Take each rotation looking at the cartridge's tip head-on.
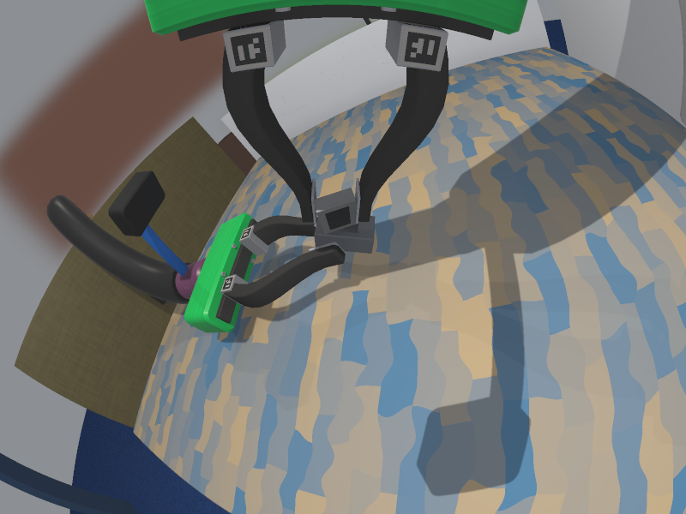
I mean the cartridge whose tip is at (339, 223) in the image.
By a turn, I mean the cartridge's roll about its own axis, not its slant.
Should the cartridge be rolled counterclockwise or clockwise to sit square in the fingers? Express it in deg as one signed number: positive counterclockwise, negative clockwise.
17
